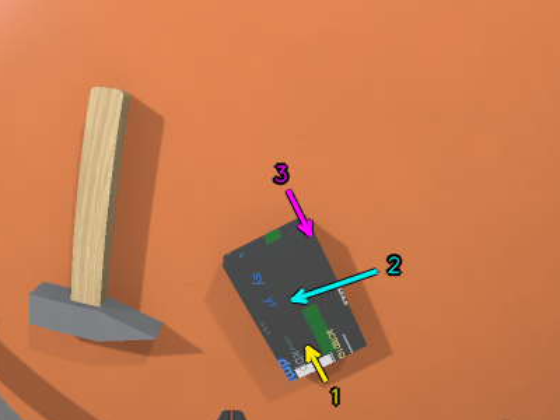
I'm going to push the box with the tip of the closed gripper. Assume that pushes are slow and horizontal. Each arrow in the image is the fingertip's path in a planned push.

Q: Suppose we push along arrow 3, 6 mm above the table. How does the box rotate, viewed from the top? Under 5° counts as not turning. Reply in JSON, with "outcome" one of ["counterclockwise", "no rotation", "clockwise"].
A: {"outcome": "clockwise"}
